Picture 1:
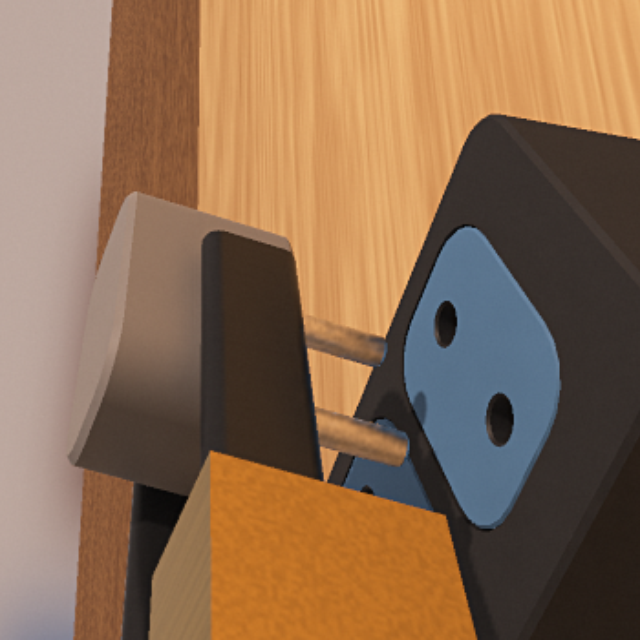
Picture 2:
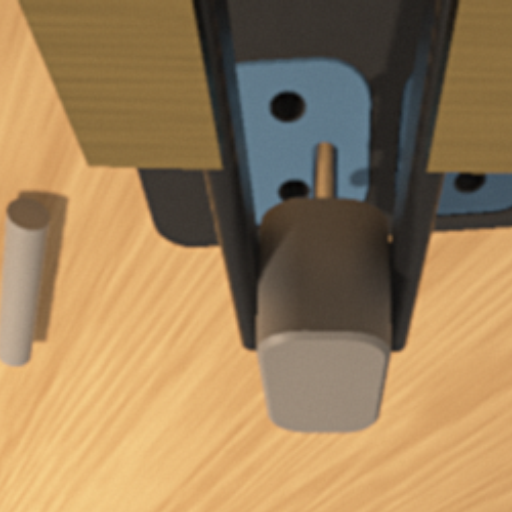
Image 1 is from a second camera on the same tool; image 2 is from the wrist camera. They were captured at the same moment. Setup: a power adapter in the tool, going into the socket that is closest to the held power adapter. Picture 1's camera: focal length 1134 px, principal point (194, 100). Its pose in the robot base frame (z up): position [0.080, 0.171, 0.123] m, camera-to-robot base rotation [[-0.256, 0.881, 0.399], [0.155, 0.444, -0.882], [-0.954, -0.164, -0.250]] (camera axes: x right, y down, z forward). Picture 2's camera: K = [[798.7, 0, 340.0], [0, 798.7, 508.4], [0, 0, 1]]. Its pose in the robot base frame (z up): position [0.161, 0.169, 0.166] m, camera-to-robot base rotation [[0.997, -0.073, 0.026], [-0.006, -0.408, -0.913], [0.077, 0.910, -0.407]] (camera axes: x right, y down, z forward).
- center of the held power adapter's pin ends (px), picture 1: (392, 399)
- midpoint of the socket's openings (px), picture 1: (470, 369)
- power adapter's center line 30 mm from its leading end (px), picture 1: (172, 335)
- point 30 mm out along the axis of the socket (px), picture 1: (254, 343)
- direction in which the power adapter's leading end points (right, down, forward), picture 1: [0.94, 0.30, 0.13]
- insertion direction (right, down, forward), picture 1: [0.95, 0.16, 0.25]
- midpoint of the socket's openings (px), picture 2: (291, 152)
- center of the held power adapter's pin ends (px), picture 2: (324, 185)
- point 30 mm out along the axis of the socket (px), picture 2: (300, 282)
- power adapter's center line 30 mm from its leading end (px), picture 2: (324, 339)
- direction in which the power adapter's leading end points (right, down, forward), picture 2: [0.00, -0.97, 0.25]
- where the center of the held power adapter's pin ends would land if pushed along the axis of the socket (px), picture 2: (321, 146)
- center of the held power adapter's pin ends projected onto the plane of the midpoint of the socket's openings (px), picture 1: (458, 406)
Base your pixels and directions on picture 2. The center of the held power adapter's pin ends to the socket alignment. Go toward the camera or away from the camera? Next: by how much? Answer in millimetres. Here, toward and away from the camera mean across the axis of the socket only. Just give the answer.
away, 1 mm
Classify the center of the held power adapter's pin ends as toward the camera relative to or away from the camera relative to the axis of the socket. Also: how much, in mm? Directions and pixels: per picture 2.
toward, 1 mm
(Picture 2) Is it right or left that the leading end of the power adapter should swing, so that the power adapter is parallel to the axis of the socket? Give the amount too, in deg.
left, 5°
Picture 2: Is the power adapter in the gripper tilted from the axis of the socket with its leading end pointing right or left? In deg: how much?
right, 5°
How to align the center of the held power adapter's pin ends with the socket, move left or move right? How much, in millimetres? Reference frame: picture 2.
left, 6 mm
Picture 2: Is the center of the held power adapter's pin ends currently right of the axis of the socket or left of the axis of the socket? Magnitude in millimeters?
right, 6 mm
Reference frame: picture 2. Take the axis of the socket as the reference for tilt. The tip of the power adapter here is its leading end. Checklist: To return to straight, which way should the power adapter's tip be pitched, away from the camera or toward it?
The tip should be pitched 9° away from the camera.
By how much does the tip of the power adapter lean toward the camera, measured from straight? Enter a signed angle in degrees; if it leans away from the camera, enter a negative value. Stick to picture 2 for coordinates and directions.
9°
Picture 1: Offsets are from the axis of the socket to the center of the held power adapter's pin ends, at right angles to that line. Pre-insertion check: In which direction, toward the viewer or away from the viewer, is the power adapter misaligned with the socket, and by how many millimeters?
Away from the viewer, 3 mm
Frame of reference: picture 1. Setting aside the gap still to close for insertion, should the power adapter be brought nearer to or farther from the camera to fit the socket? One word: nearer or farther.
nearer
